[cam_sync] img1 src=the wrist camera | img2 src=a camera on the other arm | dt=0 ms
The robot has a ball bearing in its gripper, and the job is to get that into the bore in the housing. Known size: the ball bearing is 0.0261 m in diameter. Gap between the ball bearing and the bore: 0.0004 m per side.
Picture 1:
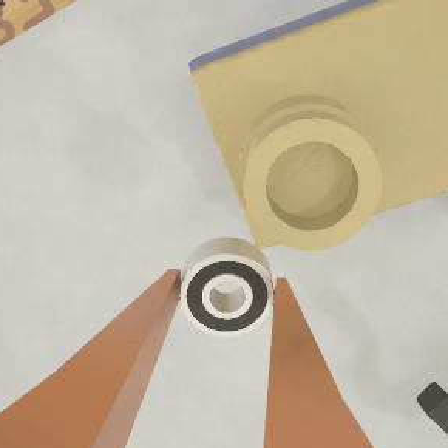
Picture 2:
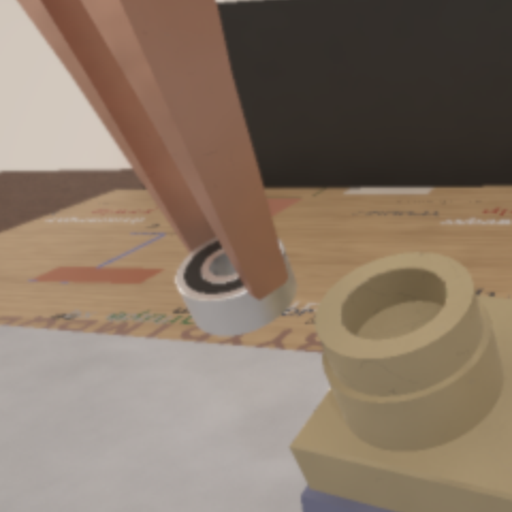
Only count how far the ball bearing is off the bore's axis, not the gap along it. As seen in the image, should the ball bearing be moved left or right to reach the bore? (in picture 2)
Right
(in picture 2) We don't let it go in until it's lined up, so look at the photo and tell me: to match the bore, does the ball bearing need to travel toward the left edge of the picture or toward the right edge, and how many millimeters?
Toward the right edge, 33 mm
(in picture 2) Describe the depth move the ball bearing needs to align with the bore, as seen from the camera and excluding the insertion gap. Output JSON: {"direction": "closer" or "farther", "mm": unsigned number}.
{"direction": "closer", "mm": 12}
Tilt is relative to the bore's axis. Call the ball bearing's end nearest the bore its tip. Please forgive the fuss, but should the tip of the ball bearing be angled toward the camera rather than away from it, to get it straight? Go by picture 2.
Yes
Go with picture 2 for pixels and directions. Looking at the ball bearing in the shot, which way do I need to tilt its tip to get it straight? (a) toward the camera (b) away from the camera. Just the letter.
a
